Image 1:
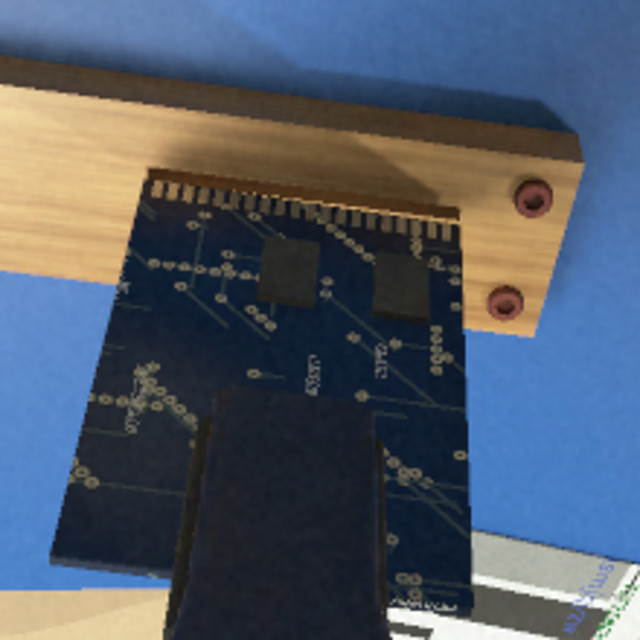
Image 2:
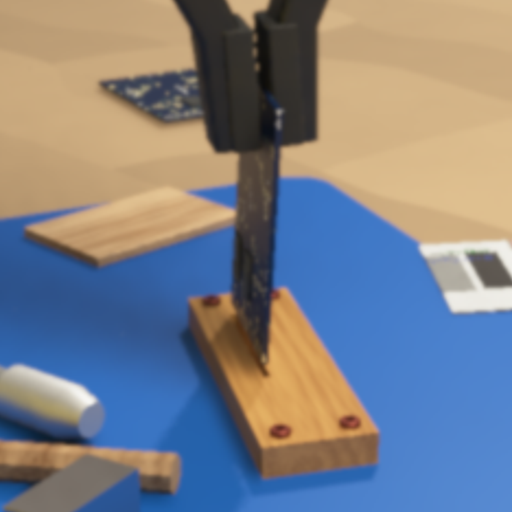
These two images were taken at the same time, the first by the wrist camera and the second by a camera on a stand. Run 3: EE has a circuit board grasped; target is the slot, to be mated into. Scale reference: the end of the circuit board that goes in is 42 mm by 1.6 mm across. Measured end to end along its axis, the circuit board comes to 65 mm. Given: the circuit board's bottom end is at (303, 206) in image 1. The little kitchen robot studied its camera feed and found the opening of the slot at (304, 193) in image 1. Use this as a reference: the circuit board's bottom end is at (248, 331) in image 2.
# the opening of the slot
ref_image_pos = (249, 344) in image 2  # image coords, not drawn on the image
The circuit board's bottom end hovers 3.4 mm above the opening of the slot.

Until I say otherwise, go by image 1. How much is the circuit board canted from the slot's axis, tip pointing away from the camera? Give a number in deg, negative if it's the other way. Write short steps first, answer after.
If it were straight, the circuit board would be seen about 30° from end-on
It's seen about 34° from end-on
Its tail end leans 34 - 30 = 4° farther from the camera, so its tip points closer to the camera
Final answer: -4
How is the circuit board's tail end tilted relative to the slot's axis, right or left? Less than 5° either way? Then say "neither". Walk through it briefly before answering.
Tip at (303, 206)
30 mm back along its center line: (287, 354)
If it were straight, that would be at (291, 340)
The difference has a component of 2.4 px left
At about 8.63 px/mm, that's 2.4 / 8.63 = 0.3 mm
Its tail end leans asin(0.3 / 30) = 1° that way, so its tip points right
Final answer: neither
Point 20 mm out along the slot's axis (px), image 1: (297, 277)
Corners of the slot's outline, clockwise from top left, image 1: (146, 166), (461, 207), (458, 220), (146, 179)
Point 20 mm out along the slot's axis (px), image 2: (248, 271)
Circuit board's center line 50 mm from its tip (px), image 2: (259, 145)
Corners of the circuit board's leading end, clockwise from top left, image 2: (230, 302), (236, 301), (268, 364), (261, 364)
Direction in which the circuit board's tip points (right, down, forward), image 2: [-0.08, 0.96, 0.27]
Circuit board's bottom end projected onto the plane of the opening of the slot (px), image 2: (248, 344)
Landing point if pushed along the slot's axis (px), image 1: (304, 192)
